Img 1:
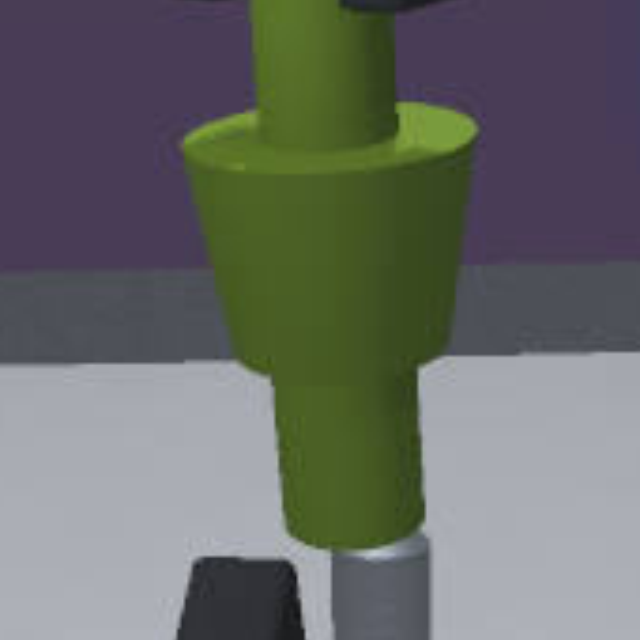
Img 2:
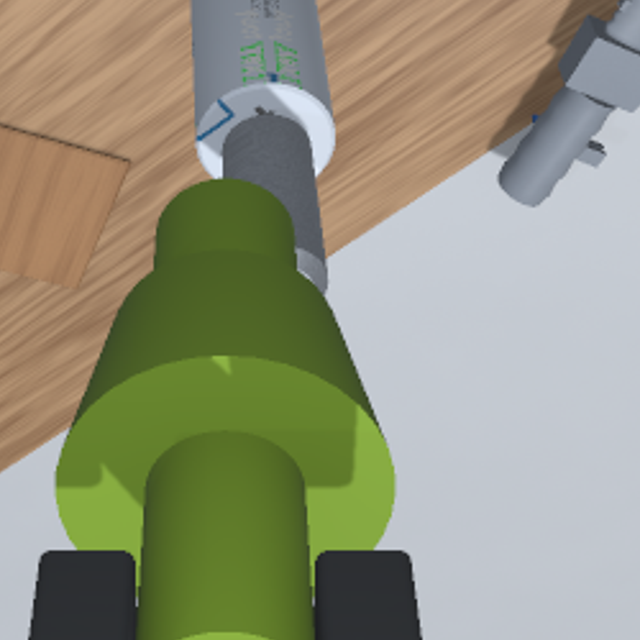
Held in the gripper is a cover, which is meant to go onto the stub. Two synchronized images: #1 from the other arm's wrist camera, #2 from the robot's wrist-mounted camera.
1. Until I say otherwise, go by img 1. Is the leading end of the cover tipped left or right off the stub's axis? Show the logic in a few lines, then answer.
Leading end at (355, 520)
50 mm back along its center line: (329, 137)
If it were straight, that would be at (353, 127)
The difference has a component of 23.2 px left
At about 8.27 px/mm, that's 23.2 / 8.27 = 2.8 mm
Its rear end leans asin(2.8 / 50) = 3° that way, so its leading end points right
Answer: right

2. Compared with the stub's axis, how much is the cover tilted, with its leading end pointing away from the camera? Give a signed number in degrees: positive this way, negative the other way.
8

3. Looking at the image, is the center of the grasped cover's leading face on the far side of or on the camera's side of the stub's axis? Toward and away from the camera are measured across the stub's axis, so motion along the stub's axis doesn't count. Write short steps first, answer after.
Img 1: leading end at (355, 520), stub at (380, 528)
Img 2: leading end at (225, 237), stub at (279, 293)
Let g be the gap along the axis, d the offset away from img 1's camera, and s the offset to the right in img 1
s ≈ -3.4 mm
In img 1 it looks 1.0 mm out along the axis: 0.95 g + 0.32 d = 1.0
In img 2 it looks -6.4 mm across the axis (right is positive): 0.53 d - 0.85 s = -6.4
Solving: g = 7.0 mm, d = -17.5 mm
Answer: camera's side
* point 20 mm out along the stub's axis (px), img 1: (379, 387)
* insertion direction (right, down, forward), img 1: [-0.02, 0.98, 0.18]
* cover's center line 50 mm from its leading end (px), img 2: (225, 490)
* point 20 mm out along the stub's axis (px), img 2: (289, 395)
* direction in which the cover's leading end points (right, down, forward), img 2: [0.00, -0.55, 0.83]
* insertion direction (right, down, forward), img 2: [-0.04, -0.66, 0.75]
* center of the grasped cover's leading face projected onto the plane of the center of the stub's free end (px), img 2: (223, 203)
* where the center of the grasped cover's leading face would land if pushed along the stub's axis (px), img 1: (355, 572)

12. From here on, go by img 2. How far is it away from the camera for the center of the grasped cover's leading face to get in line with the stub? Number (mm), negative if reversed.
16.7

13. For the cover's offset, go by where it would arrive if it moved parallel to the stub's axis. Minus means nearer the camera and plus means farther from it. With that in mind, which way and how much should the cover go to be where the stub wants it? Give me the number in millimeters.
+16.7 mm
